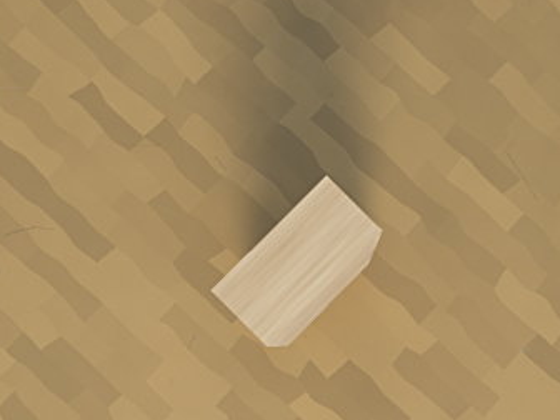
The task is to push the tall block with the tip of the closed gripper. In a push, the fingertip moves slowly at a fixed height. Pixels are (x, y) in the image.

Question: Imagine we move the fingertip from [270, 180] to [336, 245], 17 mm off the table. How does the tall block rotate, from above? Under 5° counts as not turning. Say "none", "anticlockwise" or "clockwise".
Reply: clockwise
